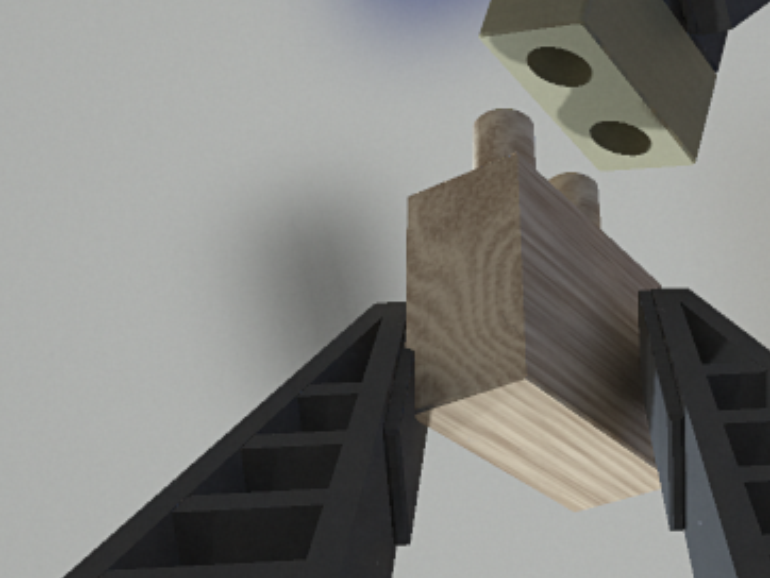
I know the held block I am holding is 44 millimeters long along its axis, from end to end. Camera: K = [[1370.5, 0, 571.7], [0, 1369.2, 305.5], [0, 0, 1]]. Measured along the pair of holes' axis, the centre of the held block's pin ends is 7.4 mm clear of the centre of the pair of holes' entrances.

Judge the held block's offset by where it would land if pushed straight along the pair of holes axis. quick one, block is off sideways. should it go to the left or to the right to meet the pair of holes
to the right
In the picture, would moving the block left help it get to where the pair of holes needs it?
No
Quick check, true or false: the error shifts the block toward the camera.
False
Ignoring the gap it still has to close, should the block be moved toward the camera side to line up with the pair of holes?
Yes
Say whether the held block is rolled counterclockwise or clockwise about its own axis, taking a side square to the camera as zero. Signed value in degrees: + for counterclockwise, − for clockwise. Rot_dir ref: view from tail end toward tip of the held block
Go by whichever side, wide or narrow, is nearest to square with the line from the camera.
30.1
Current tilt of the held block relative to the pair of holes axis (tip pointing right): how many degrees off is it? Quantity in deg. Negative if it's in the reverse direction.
-15.8
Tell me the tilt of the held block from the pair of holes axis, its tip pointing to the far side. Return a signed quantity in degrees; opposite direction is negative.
10.0
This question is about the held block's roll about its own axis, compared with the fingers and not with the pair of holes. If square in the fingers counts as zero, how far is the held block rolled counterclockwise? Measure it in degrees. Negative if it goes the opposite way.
30.0
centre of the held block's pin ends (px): (537, 156)
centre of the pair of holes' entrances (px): (591, 104)
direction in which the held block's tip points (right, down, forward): [-0.05, -0.86, 0.50]
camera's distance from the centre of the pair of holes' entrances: 18.7 cm
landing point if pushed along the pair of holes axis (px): (551, 110)
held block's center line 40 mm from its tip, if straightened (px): (455, 428)
